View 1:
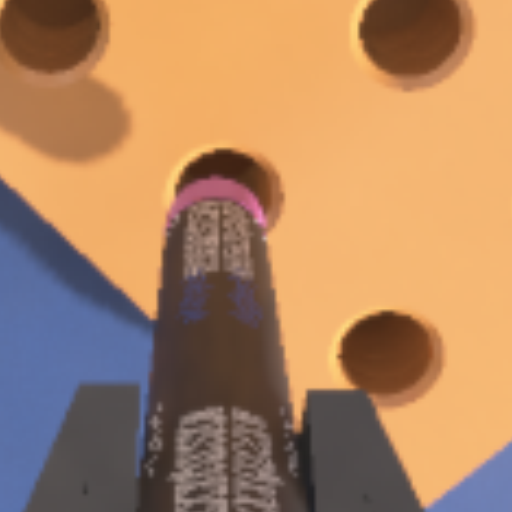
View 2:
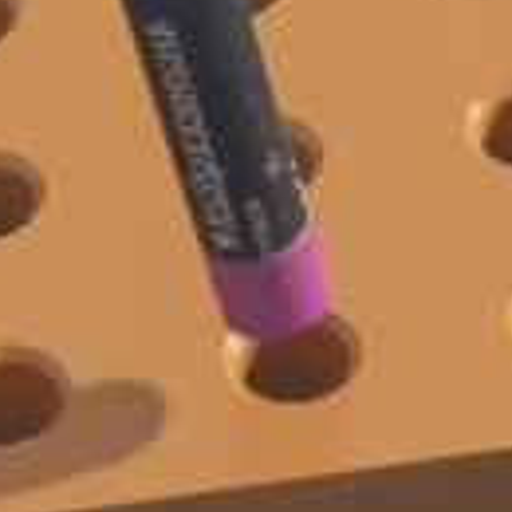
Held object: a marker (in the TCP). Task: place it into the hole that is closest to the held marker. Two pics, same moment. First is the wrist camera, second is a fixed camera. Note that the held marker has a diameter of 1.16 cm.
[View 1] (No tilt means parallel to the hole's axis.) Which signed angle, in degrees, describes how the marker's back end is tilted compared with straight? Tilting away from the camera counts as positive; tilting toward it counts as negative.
-9°
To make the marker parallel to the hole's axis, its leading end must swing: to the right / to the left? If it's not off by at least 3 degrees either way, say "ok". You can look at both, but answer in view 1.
ok
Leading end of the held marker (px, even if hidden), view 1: (214, 224)
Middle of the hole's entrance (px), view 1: (223, 198)
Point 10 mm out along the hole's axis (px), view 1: (228, 229)
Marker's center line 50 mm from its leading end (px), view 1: (218, 354)
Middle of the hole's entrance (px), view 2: (292, 354)
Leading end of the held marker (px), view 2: (278, 307)
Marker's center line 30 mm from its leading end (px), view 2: (210, 89)
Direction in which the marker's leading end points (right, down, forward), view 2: [0.11, 0.70, 0.70]
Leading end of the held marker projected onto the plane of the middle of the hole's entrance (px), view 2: (284, 363)
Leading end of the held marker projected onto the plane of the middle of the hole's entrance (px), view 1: (211, 199)
